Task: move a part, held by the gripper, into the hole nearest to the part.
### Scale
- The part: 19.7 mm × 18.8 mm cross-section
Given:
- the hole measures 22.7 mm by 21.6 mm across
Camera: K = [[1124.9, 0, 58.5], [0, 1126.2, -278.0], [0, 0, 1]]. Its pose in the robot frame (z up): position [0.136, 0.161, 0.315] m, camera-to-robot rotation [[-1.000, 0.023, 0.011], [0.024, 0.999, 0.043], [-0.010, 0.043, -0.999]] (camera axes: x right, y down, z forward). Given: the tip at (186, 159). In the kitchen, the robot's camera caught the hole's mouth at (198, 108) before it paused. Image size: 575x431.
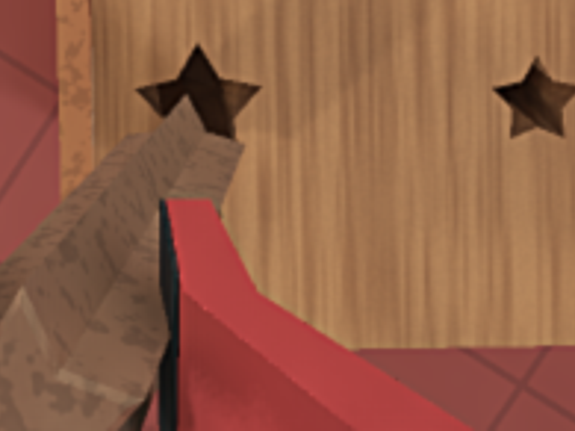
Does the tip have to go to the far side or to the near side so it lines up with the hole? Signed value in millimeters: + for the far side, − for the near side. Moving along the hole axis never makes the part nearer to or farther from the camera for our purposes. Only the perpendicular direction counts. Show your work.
Tip at (186, 159), hole at (198, 108)
Gap along the axis ≈ 11.9 mm
Pushed straight in, it lands at (179, 130)
Its miss has a component of 16.4 px to the far side
Scale that way ≈ 5.59 px/mm
Offset = 16.4 / 5.59 = 2.9 mm
=> -2.9
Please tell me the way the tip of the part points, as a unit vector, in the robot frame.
[-0.22, 0.22, -0.95]
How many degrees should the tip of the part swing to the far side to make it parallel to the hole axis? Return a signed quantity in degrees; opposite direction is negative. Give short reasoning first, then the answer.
Tip at (186, 159)
50 mm back along its center line: (134, 240)
If it were straight, that would be at (228, 336)
The difference has a component of 105.1 px to the near side
At about 8.01 px/mm, that's 105.1 / 8.01 = 13.1 mm
Its rear end leans asin(13.1 / 50) = 15° that way, so its tip points to the far side
=> -15
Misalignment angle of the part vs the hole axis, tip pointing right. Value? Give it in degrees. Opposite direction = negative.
9
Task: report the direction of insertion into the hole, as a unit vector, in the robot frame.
[0.00, 0.00, -1.00]
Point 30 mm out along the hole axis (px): (221, 185)
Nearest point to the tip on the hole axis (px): (206, 135)
